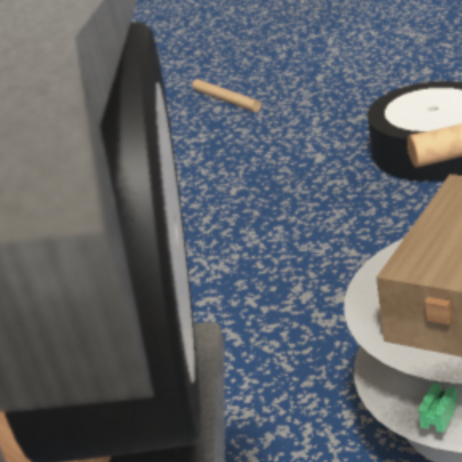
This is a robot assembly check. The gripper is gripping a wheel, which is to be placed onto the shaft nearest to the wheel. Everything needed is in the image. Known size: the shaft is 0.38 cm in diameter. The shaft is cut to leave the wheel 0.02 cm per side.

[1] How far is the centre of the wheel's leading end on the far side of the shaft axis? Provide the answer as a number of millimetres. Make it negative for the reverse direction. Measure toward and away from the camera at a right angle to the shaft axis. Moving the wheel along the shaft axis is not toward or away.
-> 1.9
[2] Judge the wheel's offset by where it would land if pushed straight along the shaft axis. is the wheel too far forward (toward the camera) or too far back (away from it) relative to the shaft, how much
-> too far back, 1.9 mm
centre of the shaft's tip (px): [412, 151]
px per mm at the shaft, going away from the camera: 2.2
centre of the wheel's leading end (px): [176, 233]
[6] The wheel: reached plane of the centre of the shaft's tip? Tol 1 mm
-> no
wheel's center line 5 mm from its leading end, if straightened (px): [132, 243]
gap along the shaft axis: 28.5 mm
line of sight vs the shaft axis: 75°
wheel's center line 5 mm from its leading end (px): [131, 238]
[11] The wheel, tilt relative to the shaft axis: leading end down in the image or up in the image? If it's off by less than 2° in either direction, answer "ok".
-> down
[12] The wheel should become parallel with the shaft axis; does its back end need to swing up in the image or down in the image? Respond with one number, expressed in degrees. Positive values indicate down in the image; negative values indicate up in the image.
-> 7
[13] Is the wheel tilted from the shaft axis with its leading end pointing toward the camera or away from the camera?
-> toward
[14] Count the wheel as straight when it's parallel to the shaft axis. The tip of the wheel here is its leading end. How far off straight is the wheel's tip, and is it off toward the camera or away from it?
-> 3°, toward the camera
